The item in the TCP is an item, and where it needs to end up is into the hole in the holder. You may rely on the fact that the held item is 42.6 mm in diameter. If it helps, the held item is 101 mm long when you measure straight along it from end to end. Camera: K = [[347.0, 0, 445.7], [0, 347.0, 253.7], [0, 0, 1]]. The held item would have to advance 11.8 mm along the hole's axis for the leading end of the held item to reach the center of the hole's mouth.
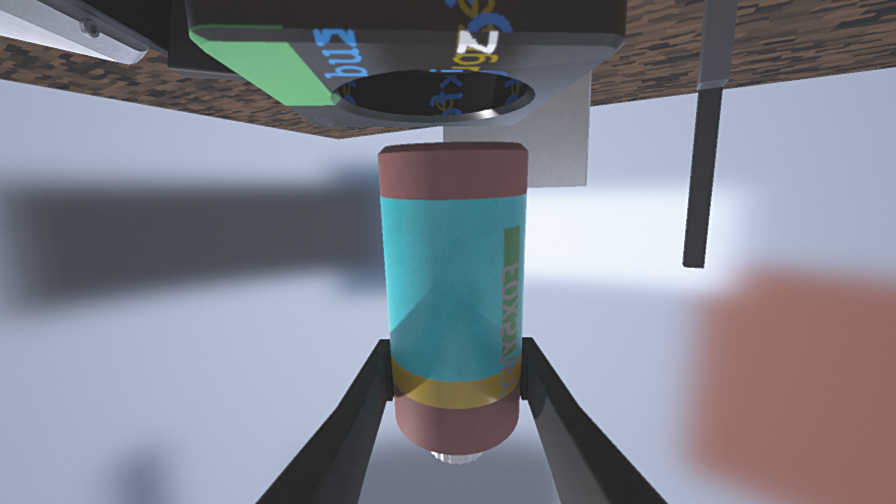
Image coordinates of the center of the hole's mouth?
(433, 103)
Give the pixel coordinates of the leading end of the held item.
(452, 146)
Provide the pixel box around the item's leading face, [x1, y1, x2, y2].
[384, 141, 520, 149]
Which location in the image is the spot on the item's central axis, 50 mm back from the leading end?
(455, 308)
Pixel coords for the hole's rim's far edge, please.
(436, 121)
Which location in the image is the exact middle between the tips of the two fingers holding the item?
(455, 355)
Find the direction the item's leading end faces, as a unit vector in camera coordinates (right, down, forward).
[-0.02, -0.97, -0.25]
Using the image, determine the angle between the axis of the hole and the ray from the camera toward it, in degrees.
77°
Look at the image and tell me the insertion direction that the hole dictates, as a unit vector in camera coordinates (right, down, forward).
[-0.02, -0.98, -0.18]
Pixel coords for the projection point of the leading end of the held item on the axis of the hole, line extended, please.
(434, 146)
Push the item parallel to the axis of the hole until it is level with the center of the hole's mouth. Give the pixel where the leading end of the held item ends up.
(451, 102)
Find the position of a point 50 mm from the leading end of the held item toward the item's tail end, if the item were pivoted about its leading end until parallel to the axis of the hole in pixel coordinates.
(455, 312)
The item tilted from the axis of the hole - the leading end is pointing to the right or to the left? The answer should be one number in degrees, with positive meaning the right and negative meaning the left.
0
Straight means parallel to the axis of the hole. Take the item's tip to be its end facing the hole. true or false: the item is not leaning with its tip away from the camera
true
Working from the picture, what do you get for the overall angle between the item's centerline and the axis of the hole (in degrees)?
4°
